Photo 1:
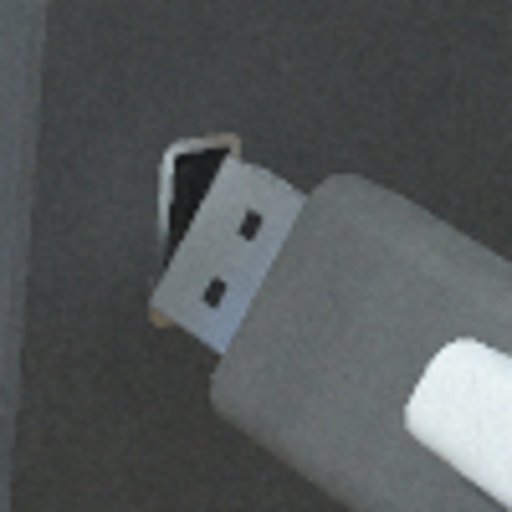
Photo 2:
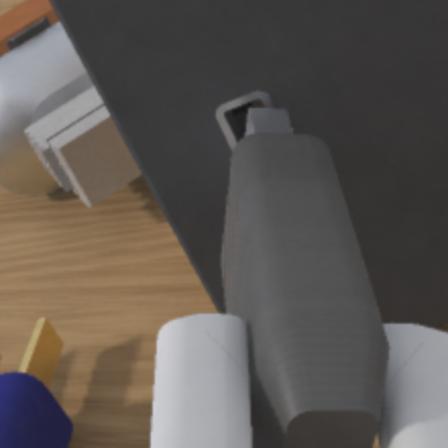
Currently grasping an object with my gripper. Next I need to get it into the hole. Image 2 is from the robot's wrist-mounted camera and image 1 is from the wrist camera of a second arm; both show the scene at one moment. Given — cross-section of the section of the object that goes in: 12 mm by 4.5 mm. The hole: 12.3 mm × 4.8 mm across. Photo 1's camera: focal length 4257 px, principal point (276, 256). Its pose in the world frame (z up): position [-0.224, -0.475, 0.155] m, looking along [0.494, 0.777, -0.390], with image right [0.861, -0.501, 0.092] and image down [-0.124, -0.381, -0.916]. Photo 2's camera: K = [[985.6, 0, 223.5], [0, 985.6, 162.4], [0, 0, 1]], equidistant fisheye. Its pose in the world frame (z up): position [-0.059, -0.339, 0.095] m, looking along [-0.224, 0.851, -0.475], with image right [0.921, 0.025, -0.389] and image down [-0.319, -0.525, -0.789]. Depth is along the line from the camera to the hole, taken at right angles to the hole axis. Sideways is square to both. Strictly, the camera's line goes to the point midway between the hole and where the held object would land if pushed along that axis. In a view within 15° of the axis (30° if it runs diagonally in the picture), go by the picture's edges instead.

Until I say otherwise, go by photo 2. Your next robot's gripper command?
Roll the object 28° anticlockwise, as seen from its back end. Then guide it straight in.
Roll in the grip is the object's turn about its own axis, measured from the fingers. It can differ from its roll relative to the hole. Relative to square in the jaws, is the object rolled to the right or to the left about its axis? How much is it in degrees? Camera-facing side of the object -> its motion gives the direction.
0°
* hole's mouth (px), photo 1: (195, 230)
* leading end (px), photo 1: (208, 237)
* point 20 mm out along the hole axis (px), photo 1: (362, 339)
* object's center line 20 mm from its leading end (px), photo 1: (377, 350)
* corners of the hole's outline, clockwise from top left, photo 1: (174, 154), (230, 144), (215, 304), (159, 315)
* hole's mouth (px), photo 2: (261, 146)
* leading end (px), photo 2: (262, 152)
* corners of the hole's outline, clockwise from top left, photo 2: (222, 112), (260, 96), (298, 179), (261, 194)
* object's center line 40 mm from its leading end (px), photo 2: (308, 388)
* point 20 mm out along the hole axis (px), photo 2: (278, 241)
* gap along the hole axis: 2 mm
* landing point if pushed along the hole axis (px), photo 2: (261, 146)
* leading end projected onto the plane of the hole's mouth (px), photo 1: (195, 229)
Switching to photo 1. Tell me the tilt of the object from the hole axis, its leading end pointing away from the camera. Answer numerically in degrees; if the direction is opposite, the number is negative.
-1
